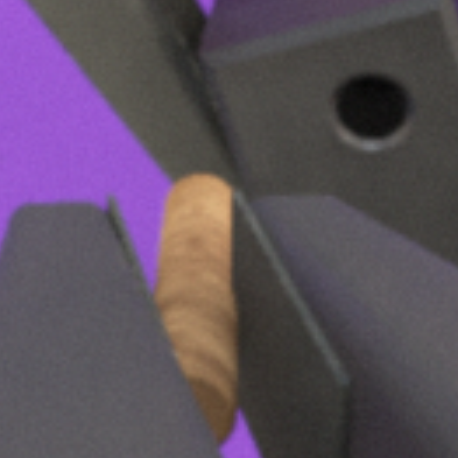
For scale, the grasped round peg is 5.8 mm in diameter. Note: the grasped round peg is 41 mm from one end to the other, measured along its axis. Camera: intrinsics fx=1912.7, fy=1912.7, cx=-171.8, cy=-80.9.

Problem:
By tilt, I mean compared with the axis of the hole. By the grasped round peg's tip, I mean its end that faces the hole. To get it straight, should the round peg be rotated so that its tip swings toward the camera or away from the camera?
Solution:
Toward the camera
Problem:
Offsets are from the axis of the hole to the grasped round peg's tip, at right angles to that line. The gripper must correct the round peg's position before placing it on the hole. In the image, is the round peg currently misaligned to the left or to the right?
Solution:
To the left
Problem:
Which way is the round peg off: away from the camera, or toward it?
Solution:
away
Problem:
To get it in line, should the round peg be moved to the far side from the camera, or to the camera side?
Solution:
To the camera side, 1.2 mm.
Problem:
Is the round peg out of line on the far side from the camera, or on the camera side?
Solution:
On the far side from the camera, 1.2 mm.
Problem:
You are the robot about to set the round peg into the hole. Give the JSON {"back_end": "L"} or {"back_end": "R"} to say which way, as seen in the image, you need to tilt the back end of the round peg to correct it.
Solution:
{"back_end": "L"}
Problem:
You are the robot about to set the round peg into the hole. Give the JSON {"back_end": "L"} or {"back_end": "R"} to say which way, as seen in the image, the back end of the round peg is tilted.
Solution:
{"back_end": "R"}
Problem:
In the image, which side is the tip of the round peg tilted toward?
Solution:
Left
